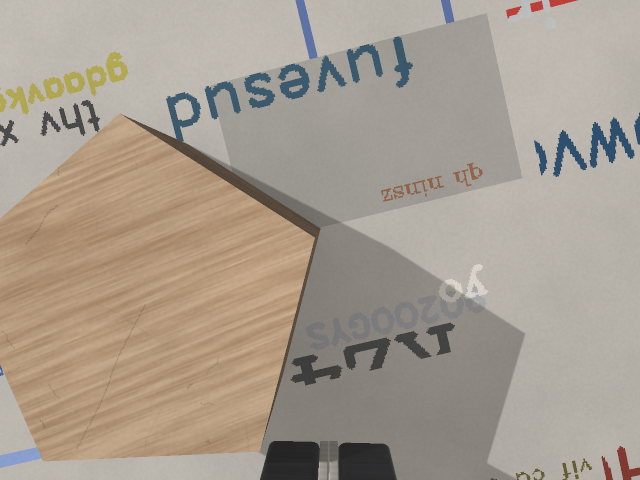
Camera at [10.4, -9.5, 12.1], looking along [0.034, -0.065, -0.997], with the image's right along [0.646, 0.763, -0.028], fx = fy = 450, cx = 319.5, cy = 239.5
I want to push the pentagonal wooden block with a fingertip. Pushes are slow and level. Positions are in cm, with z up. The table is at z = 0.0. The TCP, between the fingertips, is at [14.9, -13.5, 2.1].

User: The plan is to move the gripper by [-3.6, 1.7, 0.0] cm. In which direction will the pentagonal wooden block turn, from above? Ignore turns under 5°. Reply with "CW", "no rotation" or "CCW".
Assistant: CCW
